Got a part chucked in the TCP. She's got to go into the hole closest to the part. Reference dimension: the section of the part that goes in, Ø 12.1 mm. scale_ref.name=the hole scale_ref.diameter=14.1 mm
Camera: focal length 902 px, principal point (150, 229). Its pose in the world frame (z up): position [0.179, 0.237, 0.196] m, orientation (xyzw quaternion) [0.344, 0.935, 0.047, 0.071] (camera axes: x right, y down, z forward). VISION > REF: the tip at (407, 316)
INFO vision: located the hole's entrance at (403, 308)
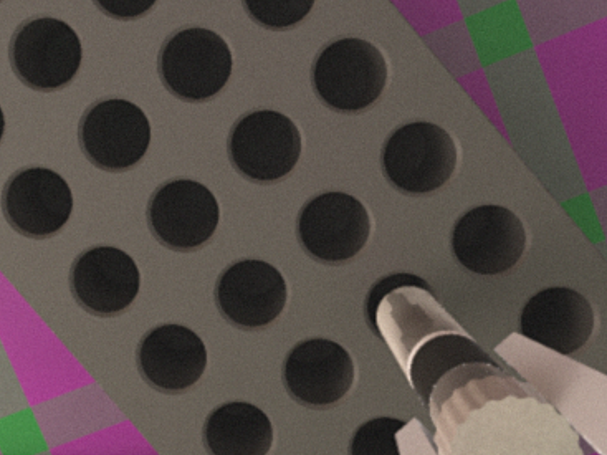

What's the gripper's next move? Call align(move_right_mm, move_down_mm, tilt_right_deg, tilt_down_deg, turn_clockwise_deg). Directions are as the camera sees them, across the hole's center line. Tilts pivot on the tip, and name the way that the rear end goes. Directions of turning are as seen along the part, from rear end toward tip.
align(0.2, -0.2, 0, 0, 0)
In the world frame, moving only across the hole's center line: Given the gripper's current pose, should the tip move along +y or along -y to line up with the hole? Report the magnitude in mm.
0.0 mm
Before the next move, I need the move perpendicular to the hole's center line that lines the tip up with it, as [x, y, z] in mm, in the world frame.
[-0.3, 0.0, 0.0]
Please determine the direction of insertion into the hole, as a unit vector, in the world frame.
[0.00, 0.00, -1.00]
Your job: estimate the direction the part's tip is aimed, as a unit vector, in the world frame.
[-0.01, 0.00, -1.00]
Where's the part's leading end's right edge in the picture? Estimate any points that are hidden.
(436, 316)
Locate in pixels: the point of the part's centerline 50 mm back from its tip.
(469, 398)
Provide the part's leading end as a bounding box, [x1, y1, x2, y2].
[379, 288, 436, 343]
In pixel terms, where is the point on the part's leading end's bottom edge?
(406, 343)
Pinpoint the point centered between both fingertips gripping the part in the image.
(462, 392)
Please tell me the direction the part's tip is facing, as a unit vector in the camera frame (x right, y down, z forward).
[0.11, -0.14, 0.98]
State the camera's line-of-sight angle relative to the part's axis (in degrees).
16°
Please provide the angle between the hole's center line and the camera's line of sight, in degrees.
16°
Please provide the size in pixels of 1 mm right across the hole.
5.1
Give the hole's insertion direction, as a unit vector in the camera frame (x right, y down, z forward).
[0.10, -0.14, 0.99]
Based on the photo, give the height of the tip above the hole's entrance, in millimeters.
6.2 mm
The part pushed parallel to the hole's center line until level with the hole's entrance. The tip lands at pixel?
(402, 309)
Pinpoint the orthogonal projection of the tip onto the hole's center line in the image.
(408, 315)
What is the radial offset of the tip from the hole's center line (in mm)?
0.3 mm
